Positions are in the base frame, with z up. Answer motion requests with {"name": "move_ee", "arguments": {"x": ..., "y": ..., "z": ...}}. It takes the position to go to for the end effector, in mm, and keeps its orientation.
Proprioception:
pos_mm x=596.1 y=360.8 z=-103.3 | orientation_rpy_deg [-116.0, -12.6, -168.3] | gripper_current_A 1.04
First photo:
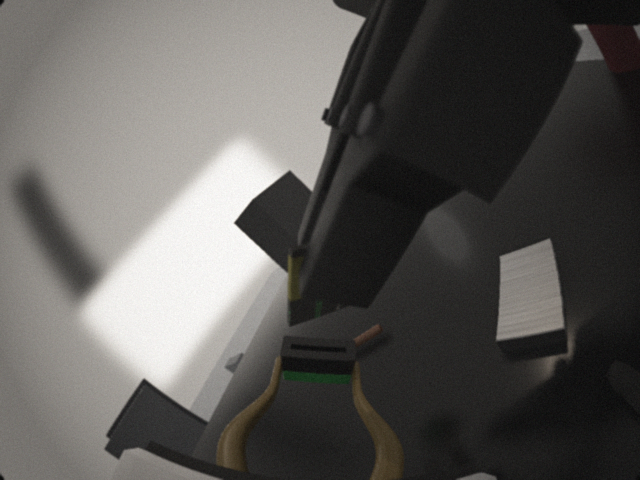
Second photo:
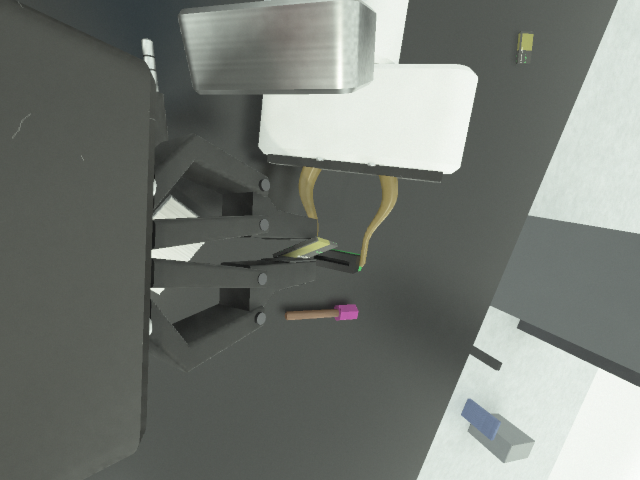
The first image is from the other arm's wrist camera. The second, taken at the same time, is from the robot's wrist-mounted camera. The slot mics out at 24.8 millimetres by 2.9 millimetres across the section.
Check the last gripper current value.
1.04 A

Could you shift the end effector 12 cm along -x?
{"name": "move_ee", "arguments": {"x": 476.1, "y": 360.8, "z": -103.3}}
